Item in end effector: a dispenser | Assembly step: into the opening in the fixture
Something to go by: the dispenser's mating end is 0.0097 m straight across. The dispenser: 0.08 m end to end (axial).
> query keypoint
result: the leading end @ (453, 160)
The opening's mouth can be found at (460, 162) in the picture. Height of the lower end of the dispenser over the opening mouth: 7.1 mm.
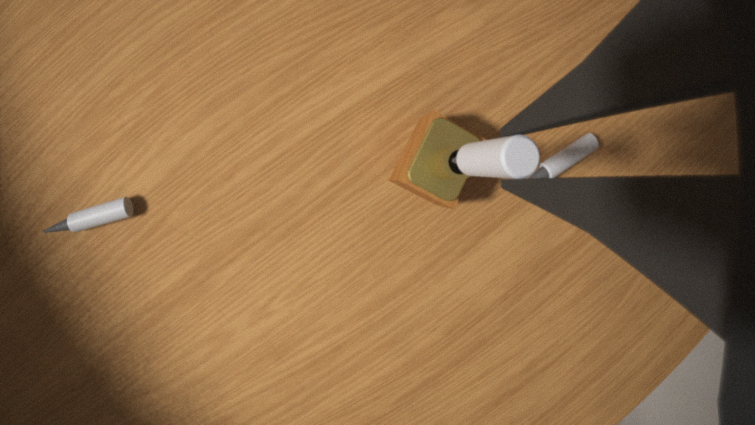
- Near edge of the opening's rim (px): (448, 163)
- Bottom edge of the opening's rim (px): (462, 174)
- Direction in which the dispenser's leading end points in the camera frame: [-0.11, -0.10, 0.99]
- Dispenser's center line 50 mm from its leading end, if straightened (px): (492, 154)
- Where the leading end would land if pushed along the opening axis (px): (449, 161)

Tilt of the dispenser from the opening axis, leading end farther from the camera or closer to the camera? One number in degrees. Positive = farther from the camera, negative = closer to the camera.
2

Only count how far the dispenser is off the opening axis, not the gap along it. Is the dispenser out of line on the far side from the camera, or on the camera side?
On the camera side, 5.7 mm.

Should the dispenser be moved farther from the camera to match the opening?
Yes

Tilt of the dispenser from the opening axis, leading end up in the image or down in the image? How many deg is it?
Up, 1 degree

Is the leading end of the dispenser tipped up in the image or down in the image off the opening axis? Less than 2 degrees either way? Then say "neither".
neither

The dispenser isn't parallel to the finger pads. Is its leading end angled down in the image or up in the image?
Up
